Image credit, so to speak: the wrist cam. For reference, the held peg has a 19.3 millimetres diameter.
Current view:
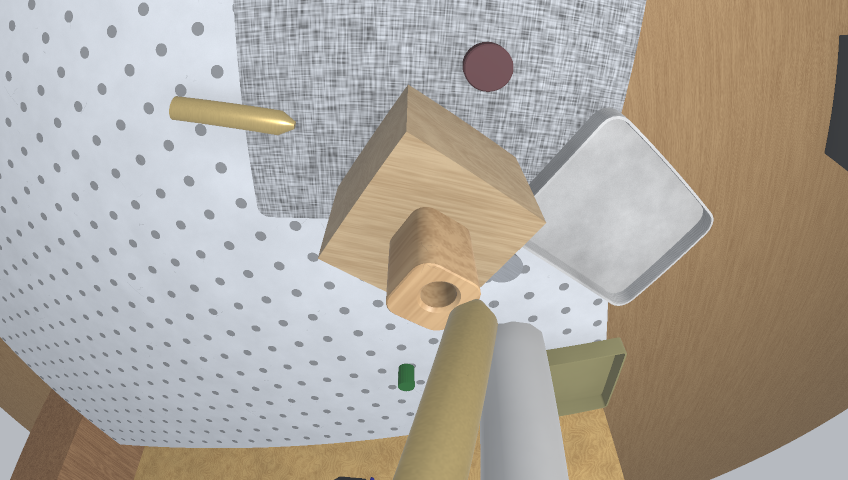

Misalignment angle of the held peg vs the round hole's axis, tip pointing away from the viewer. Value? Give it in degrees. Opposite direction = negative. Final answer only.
10
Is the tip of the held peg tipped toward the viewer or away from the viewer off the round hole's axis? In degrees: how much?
Away, 10°
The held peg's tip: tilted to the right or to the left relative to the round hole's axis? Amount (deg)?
Right, 15°
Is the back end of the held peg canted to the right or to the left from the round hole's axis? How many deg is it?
Left, 15°
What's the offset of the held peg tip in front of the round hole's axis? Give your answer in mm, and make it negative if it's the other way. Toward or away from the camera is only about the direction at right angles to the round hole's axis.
33
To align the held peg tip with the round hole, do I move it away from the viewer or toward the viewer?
Away
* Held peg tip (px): (477, 305)
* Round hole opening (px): (438, 297)
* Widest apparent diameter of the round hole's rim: 37 px
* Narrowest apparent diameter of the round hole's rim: 26 px
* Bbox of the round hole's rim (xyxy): [420, 284, 457, 310]
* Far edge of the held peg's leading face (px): (477, 310)
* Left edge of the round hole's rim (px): (420, 299)
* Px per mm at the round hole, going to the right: 1.9
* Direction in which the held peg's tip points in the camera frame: [0.25, -0.47, 0.85]
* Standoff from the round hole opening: 40 mm
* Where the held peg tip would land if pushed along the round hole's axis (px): (467, 245)
